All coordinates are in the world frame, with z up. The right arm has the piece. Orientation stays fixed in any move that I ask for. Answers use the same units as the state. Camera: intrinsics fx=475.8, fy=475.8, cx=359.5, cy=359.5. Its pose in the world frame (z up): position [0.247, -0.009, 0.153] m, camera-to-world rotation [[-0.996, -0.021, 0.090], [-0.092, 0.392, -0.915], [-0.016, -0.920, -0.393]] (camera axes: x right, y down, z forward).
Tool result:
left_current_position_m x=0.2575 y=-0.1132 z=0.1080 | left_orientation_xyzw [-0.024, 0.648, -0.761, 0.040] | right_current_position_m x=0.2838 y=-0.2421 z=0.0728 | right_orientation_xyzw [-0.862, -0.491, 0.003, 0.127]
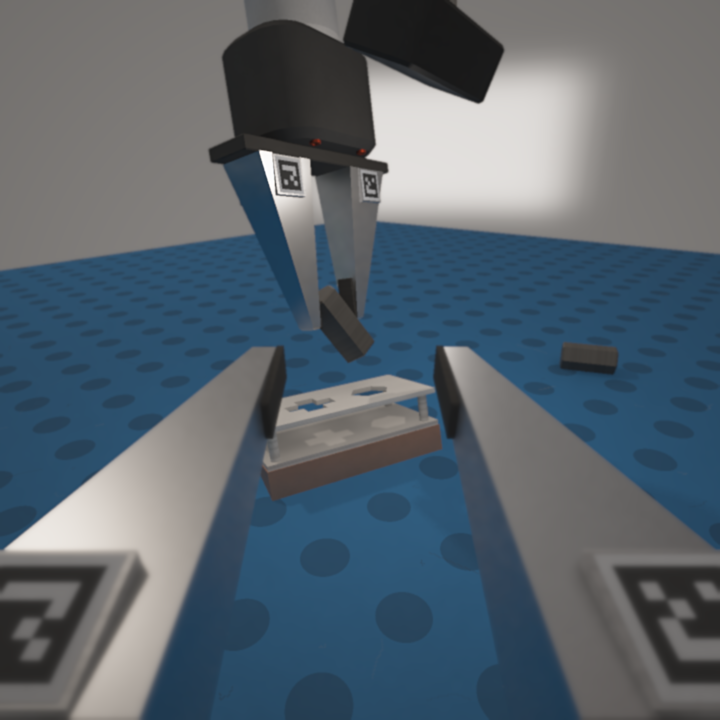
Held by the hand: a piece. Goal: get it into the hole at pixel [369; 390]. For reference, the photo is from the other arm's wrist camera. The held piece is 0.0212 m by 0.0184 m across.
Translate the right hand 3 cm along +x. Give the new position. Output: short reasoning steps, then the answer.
Now at x=0.2838 y=-0.2421 z=0.0728
Move by x=0.0300 y=0.0000 z=0.0000
x: 0.2838 + 0.0300 = 0.3138
y: -0.2421 + 0.0000 = -0.2421
z: 0.0728 + 0.0000 = 0.0728
Answer: x=0.3138 y=-0.2421 z=0.0728

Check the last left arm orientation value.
[-0.024, 0.648, -0.761, 0.040]
